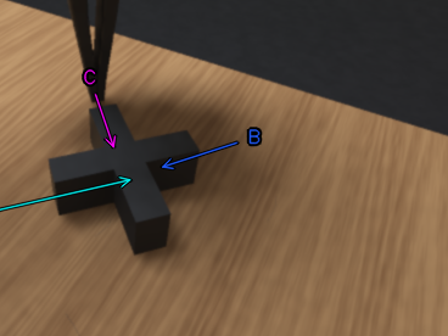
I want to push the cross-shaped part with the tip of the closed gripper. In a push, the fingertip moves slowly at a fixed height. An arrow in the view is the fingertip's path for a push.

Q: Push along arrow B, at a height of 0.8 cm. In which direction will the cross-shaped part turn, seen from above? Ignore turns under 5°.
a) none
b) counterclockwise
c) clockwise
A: a
